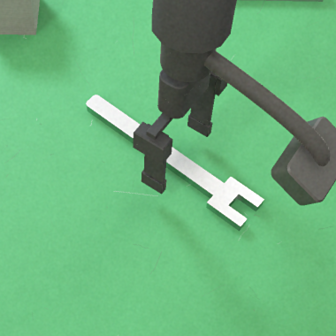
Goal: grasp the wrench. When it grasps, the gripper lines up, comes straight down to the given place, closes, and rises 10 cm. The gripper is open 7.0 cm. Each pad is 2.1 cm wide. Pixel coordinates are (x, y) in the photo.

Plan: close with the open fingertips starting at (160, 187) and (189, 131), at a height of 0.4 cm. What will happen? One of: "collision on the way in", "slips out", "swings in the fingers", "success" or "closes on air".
success
